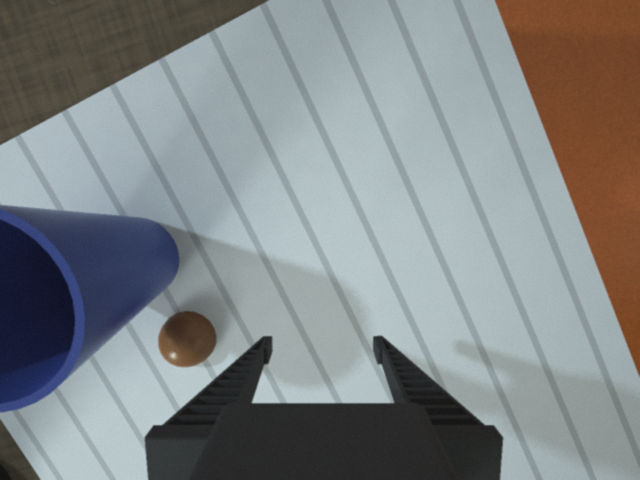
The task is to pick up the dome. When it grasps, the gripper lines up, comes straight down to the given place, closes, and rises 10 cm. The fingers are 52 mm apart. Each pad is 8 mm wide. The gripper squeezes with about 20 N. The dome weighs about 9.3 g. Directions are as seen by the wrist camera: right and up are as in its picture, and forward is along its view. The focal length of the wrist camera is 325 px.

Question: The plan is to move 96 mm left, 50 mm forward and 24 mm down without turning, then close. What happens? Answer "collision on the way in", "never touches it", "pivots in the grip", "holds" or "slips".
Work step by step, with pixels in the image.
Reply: Open fingertips: (140, 356) and (217, 355)
Their height above the table: 11 mm
Way in: clear.
The fingers overlap it by 8 mm from their tips.
They meet a corner or a slope.
That's too steep for friction to hold.
Answer: slips
